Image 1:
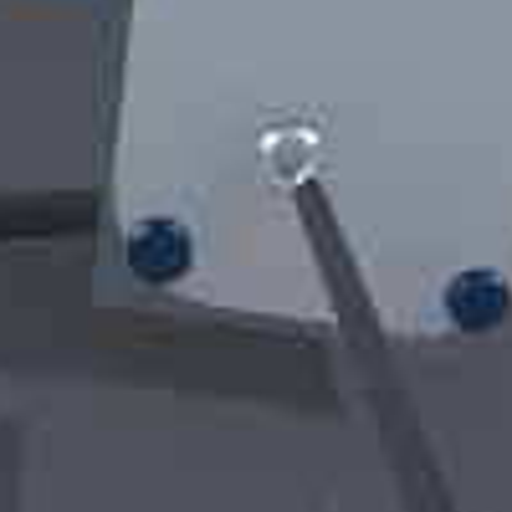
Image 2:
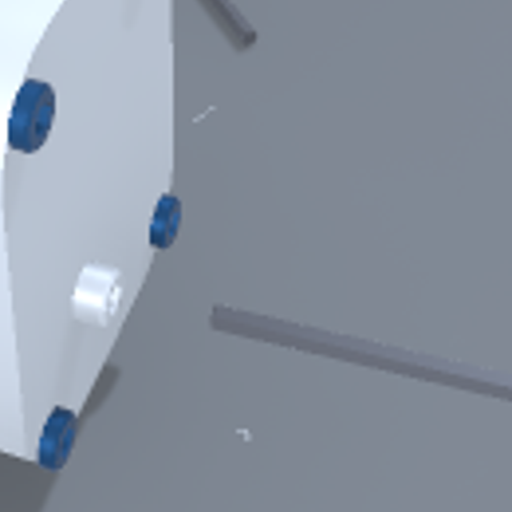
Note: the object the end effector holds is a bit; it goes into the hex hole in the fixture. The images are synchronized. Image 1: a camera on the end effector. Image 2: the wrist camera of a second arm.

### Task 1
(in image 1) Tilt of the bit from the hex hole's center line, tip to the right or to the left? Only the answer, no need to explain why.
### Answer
left
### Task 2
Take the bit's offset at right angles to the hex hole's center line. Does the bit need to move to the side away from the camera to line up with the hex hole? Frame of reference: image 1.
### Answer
Yes
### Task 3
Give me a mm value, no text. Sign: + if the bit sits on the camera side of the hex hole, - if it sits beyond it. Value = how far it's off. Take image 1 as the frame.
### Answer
1.0
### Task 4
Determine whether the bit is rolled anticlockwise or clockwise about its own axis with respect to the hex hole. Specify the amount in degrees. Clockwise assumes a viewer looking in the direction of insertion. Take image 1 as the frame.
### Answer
Unclear from this view: somewhere between 10 degrees clockwise and 28 degrees anticlockwise. I'd look again from closer, or from another side.
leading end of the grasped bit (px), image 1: (308, 193)
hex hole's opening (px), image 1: (291, 163)
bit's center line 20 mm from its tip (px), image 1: (349, 295)
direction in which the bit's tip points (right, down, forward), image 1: [-0.11, -0.61, 0.79]
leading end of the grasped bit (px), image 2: (213, 316)
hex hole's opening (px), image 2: (114, 298)
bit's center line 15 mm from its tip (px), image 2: (353, 349)
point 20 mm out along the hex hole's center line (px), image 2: (292, 350)
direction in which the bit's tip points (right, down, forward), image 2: [-0.95, -0.17, 0.27]
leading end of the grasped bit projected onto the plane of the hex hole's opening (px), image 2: (115, 288)
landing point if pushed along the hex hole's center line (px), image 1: (297, 150)
